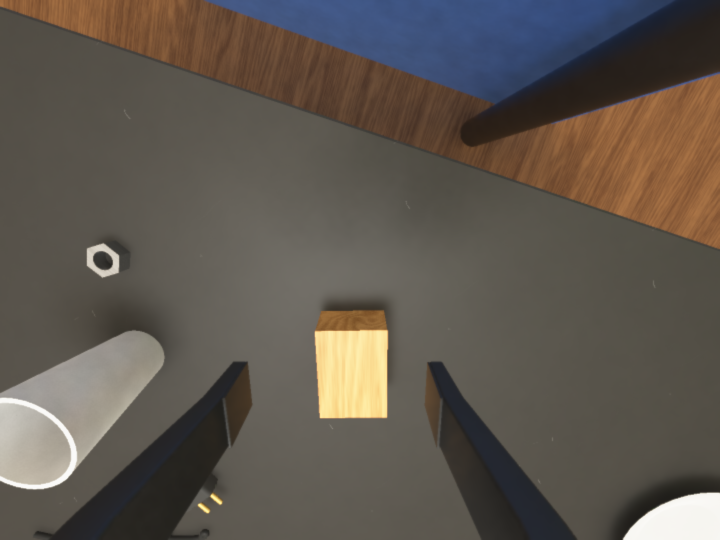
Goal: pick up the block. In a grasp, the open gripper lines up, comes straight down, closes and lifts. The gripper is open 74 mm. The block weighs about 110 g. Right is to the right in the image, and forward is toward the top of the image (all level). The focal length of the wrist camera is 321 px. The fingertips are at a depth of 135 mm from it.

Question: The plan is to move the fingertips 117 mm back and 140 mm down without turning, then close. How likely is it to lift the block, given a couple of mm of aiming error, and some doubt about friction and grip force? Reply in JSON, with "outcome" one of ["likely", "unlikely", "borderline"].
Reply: {"outcome": "borderline"}

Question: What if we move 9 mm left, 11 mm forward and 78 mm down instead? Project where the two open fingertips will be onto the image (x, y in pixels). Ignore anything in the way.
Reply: (275, 295) and (389, 295)

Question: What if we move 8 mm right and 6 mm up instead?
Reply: (265, 392) and (448, 392)

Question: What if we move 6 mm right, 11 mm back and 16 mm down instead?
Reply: (275, 383) and (430, 384)

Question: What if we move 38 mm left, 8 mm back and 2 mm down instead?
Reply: (166, 396) and (336, 396)

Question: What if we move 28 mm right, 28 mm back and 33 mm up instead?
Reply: (305, 513) and (520, 514)

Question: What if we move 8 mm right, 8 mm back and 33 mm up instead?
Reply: (243, 465) and (469, 465)

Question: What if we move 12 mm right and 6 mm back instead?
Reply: (279, 396) and (452, 396)

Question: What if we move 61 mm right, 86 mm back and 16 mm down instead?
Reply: (387, 503) and (524, 504)
